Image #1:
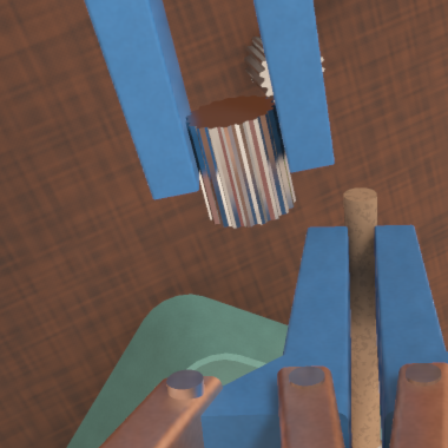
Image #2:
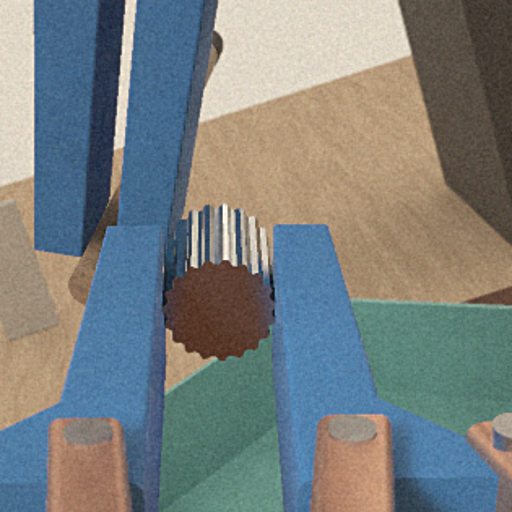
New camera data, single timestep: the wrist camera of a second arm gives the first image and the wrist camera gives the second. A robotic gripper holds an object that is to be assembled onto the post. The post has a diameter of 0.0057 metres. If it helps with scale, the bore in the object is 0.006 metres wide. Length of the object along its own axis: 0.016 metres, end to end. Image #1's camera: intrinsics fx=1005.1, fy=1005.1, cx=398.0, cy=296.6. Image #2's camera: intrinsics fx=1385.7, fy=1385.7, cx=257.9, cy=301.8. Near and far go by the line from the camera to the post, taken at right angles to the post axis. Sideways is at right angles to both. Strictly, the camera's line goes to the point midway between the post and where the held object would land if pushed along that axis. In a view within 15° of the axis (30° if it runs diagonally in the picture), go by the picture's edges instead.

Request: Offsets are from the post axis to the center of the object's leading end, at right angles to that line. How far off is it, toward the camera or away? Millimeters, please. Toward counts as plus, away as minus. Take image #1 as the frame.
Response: +9 mm

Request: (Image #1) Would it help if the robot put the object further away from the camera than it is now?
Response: Yes

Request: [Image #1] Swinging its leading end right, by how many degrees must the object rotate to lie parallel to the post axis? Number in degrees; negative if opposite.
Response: -8
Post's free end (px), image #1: [360, 194]
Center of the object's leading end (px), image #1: [252, 208]
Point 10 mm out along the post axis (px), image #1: [358, 139]
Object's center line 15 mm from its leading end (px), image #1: [232, 120]
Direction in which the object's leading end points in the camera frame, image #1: [0.14, 0.86, 0.50]
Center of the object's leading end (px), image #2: [218, 252]
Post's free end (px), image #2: [88, 287]
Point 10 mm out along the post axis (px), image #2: [72, 321]
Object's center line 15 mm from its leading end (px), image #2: [219, 305]
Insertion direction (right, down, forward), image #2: [0.11, -0.45, 0.88]
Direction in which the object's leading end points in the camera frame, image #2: [-0.03, -0.47, 0.88]
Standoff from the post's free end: 2 mm
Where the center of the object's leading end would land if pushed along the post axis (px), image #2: [220, 245]
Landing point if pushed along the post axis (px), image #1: [253, 220]
